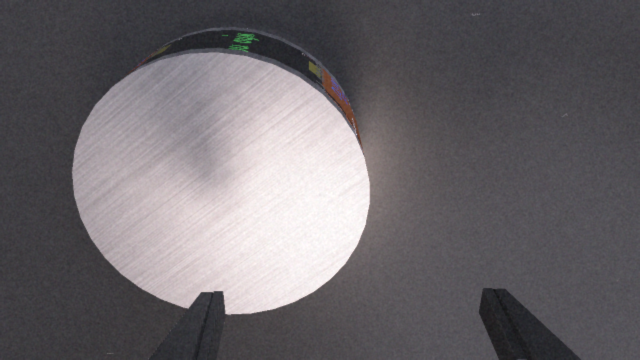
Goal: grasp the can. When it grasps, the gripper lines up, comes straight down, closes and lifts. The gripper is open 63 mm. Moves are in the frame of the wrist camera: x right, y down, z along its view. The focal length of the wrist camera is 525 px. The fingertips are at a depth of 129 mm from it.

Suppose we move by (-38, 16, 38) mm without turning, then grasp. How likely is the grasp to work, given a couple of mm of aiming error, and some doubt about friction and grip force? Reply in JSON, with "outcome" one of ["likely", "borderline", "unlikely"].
{"outcome": "unlikely"}

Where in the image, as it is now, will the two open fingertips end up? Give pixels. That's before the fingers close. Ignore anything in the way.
(126, 323) and (323, 321)

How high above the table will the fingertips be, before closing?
38 mm

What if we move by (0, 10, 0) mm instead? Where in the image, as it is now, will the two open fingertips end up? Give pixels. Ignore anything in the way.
(224, 343) and (480, 340)
